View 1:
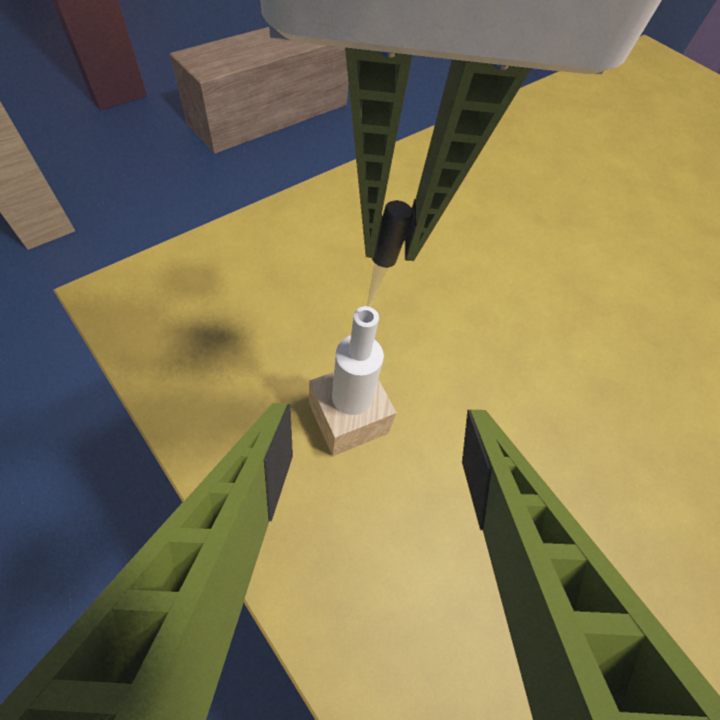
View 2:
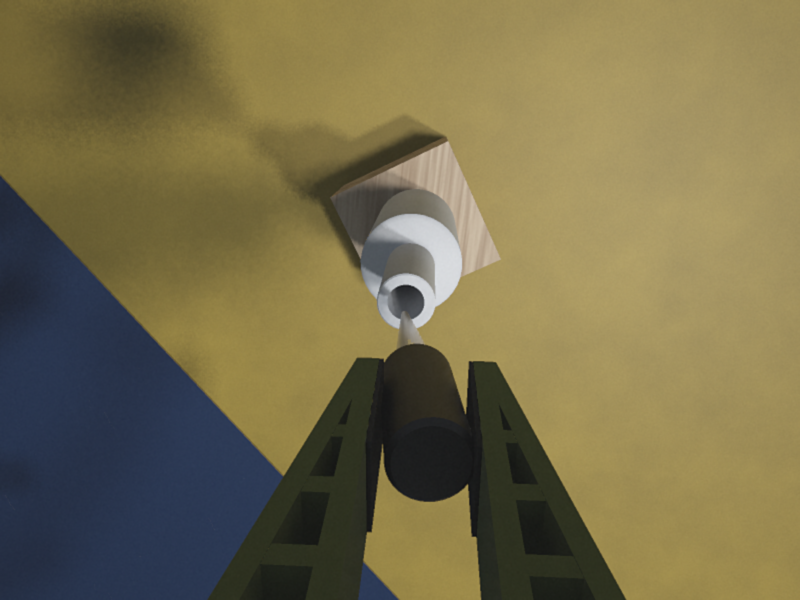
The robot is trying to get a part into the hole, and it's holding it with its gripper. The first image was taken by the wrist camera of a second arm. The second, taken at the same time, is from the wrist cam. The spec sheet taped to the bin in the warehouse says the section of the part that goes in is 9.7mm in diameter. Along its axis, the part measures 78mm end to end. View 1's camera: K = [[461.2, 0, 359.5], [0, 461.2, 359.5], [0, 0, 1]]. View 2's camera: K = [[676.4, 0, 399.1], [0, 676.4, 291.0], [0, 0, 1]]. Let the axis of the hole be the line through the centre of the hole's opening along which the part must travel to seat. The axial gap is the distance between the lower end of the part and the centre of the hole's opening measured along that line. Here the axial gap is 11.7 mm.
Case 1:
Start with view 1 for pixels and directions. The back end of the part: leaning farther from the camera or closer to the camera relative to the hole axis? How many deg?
1° farther
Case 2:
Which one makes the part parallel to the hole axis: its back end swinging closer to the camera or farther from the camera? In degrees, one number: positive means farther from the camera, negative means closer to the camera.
-1
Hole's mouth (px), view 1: (366, 316)
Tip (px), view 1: (368, 305)
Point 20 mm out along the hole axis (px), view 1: (369, 297)
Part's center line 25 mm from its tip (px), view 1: (376, 279)
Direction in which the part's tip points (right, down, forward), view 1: [-0.18, 0.51, 0.84]
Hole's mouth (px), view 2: (405, 302)
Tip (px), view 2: (404, 314)
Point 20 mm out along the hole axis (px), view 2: (402, 324)
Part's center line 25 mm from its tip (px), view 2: (410, 346)
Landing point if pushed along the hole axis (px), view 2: (406, 302)
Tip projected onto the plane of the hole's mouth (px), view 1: (366, 316)
